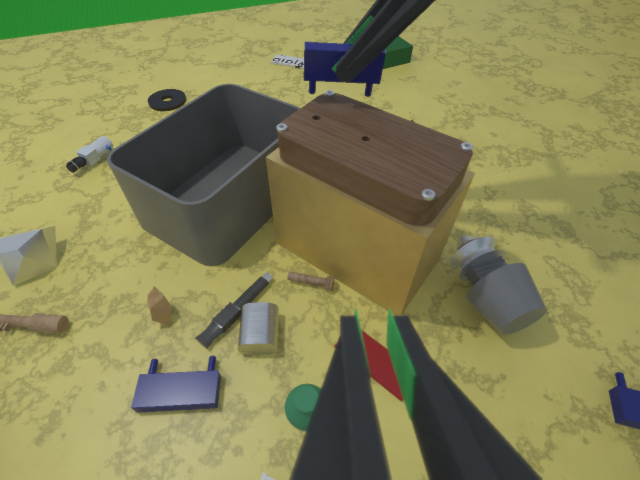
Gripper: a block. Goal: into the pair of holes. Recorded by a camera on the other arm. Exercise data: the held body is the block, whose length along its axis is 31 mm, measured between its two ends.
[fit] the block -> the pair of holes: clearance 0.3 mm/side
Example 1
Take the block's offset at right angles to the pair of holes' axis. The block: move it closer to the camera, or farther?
Closer
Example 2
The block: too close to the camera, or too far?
Too far
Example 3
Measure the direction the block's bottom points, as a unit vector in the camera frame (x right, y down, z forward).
[-0.06, 0.60, 0.80]
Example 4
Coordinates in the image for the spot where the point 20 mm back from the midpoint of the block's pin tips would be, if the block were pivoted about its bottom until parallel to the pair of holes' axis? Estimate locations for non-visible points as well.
(341, 63)
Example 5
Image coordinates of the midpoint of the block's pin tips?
(339, 94)
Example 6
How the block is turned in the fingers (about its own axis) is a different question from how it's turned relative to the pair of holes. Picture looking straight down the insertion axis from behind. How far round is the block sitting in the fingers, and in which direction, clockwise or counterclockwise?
3° counterclockwise
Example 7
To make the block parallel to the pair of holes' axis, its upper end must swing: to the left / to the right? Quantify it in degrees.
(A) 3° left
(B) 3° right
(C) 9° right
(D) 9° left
A
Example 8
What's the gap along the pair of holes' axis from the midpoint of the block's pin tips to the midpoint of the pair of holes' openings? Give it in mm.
4.1 mm
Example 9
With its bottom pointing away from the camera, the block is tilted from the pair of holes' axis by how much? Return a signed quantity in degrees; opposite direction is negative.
3
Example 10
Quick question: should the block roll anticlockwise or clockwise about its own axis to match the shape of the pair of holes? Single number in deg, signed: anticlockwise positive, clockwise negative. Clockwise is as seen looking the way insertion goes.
-37
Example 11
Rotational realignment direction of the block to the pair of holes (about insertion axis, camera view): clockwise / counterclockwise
clockwise
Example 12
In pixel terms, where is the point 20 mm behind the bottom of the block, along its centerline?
(343, 64)
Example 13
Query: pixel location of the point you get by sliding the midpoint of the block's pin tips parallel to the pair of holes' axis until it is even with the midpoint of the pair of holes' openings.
(339, 100)
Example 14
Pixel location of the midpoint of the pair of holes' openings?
(340, 127)
